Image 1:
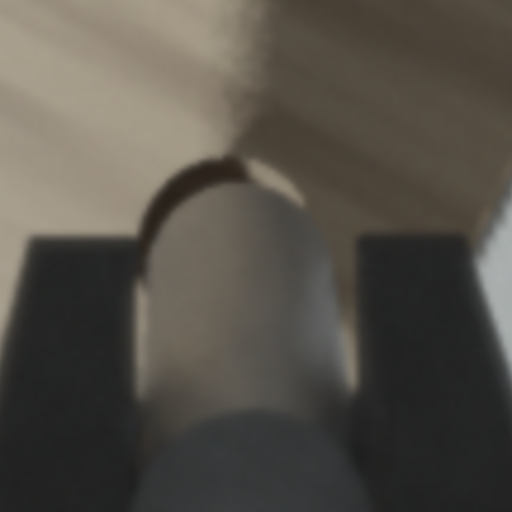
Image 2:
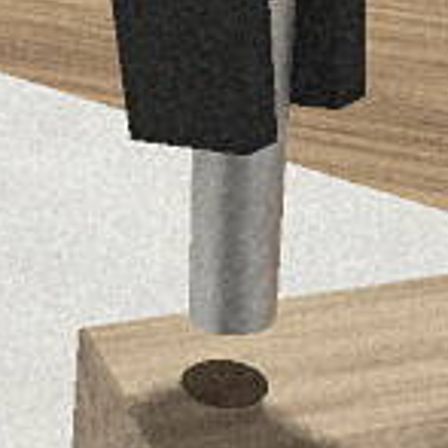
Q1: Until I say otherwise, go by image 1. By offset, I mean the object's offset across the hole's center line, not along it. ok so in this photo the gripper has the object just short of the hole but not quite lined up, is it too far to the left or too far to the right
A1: too far to the right

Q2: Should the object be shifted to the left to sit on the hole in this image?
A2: Yes

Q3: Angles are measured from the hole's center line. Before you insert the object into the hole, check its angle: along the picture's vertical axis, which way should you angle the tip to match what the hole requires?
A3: Down

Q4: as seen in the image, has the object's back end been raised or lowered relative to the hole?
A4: it's been lowered.
